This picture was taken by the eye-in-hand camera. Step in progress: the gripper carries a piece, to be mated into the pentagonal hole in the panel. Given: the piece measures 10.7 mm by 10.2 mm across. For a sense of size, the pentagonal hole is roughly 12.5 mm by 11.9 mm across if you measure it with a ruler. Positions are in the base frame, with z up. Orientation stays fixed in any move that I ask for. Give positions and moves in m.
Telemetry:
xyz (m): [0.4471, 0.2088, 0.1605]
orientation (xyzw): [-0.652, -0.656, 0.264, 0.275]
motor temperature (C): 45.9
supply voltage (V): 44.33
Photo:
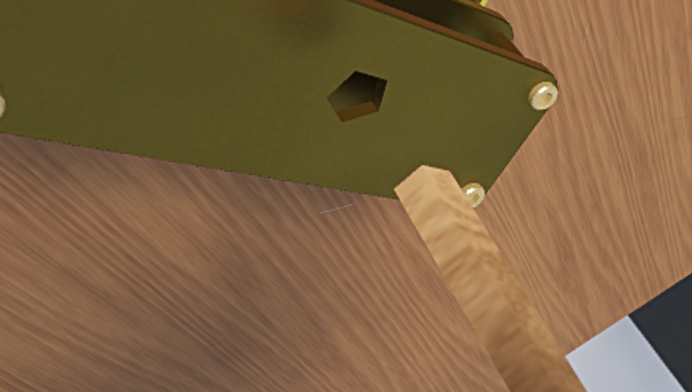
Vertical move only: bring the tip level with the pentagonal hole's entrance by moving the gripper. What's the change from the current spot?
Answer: [0.0000, 0.0000, -0.0278]
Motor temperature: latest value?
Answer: 45.9 C
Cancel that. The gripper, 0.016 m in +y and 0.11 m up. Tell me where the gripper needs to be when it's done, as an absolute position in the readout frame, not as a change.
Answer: [0.4471, 0.2248, 0.2705]
